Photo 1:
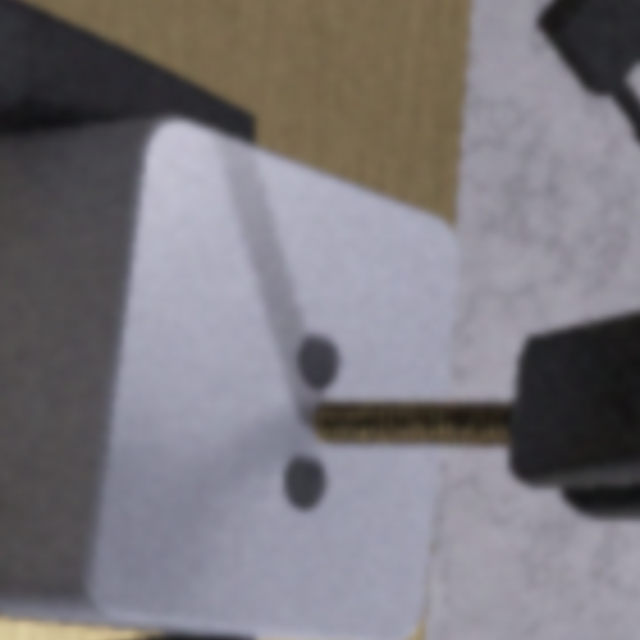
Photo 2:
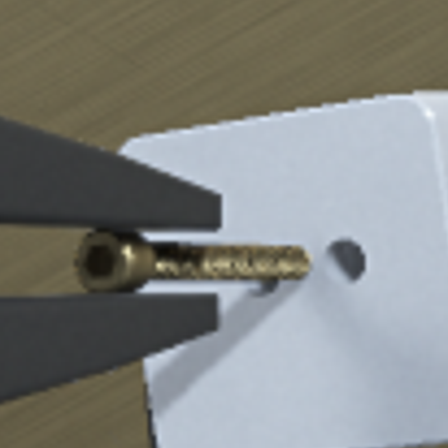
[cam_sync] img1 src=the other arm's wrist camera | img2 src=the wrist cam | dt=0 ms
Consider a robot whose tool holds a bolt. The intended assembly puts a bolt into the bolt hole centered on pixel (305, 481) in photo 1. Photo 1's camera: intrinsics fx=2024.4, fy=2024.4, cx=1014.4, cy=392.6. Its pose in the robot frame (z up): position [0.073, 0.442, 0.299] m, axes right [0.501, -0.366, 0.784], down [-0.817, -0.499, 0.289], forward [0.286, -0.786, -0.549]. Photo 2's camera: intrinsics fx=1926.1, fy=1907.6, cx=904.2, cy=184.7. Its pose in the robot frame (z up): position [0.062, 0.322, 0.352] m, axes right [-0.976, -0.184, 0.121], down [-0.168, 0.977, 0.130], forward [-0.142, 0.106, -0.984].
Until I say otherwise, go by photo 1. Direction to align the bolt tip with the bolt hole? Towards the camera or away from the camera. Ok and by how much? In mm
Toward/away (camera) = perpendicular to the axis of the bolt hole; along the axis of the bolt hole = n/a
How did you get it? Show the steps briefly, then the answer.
Photo 1: tip at (324, 422), bolt hole at (305, 481)
Photo 2: tip at (296, 263), bolt hole at (344, 261)
Let g be the gap along the axis, d the offset away from photo 1's camera, and s the offset downward in photo 1
s ≈ -3.8 mm
In photo 1 it looks 1.1 mm out along the axis: 0.72 g + 0.69 d + 0.01 s = 1.1
In photo 2 it looks -0.6 mm across the axis (down is positive): -0.99 d - 0.12 s = -0.6
Solving: g = 0.6 mm, d = 1.1 mm
Final answer: 1.1 mm towards
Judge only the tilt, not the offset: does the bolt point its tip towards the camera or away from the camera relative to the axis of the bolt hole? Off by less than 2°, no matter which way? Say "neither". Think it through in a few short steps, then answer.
If it were straight, the bolt would be seen about 47° from end-on
It's seen about 53° from end-on
Its back end leans 53 - 47 = 6° away from the camera, so its tip points towards the camera
Final answer: towards
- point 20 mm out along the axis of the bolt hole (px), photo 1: (561, 480)
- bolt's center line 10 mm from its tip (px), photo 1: (458, 423)
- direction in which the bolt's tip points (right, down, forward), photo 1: [-0.95, 0.00, 0.32]
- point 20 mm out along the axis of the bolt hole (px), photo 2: (198, 289)
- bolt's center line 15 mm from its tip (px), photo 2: (185, 262)
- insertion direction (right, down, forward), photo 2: [0.24, -0.06, 0.97]
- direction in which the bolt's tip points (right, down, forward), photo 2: [0.24, 0.04, 0.97]
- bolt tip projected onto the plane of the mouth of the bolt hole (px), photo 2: (300, 262)
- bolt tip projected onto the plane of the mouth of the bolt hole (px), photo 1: (317, 422)
